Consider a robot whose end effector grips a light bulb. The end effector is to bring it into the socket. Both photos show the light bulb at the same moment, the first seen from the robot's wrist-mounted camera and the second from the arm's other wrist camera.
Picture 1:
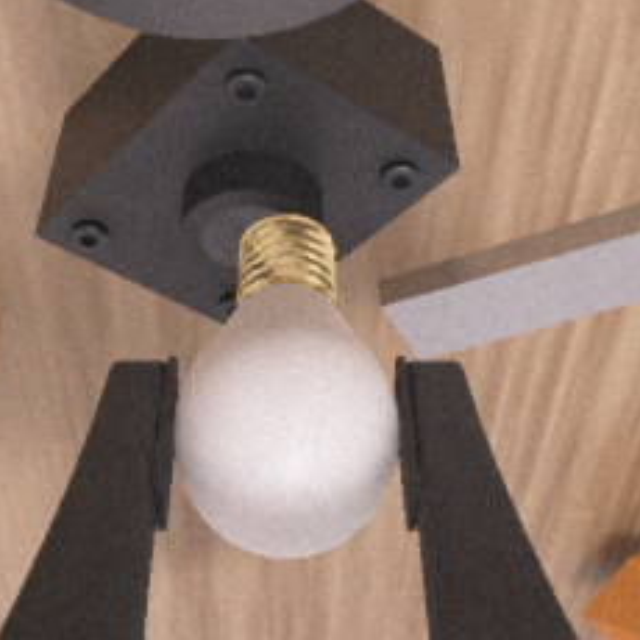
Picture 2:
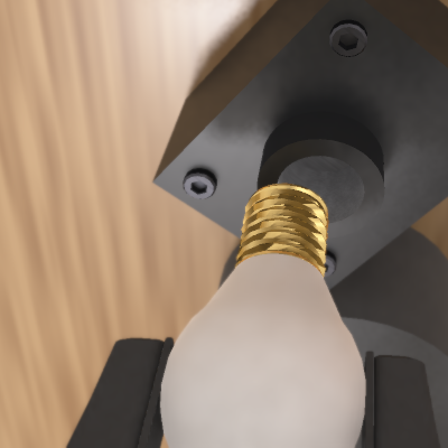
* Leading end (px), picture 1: (286, 247)
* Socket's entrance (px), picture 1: (251, 239)
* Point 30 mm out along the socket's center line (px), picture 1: (242, 472)
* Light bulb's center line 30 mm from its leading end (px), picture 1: (286, 464)
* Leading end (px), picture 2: (287, 209)
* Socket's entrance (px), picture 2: (320, 190)
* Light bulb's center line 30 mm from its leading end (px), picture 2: (259, 427)
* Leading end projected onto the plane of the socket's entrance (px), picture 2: (289, 197)
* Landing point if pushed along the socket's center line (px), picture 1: (286, 231)
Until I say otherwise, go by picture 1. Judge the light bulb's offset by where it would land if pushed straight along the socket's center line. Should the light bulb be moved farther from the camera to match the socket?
Yes
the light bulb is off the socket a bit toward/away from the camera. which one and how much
toward, 2 mm
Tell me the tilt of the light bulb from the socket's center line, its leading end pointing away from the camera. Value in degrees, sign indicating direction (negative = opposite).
7.7
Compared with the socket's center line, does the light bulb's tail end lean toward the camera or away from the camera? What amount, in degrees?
Toward, 7.7 degrees
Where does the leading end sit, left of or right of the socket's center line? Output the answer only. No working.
Right
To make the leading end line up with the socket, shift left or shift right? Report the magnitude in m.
Left, 0.004 m
